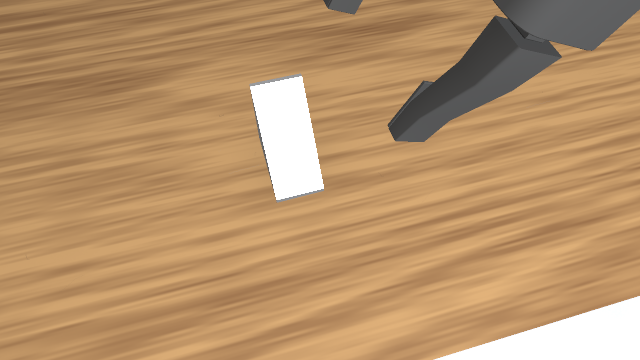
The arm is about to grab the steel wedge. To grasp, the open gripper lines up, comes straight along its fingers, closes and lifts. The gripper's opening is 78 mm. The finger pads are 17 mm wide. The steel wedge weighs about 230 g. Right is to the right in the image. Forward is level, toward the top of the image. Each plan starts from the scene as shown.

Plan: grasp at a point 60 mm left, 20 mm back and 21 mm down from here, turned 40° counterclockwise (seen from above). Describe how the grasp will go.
It slips out of the fingers as they lift.

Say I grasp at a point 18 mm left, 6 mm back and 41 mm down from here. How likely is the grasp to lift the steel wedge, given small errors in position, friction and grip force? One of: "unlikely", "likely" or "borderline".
unlikely
